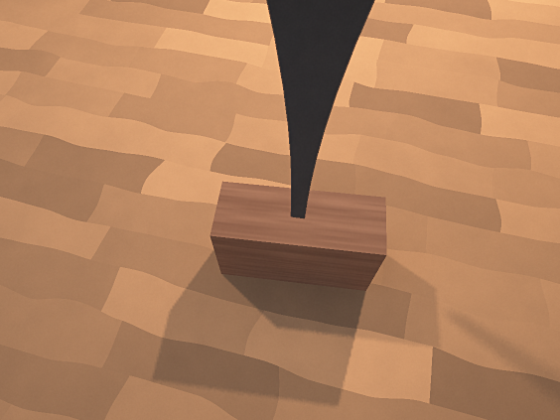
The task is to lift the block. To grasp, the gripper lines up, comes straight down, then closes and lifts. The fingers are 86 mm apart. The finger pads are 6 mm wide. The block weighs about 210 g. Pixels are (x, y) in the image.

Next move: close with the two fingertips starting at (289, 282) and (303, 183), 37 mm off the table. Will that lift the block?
Yes
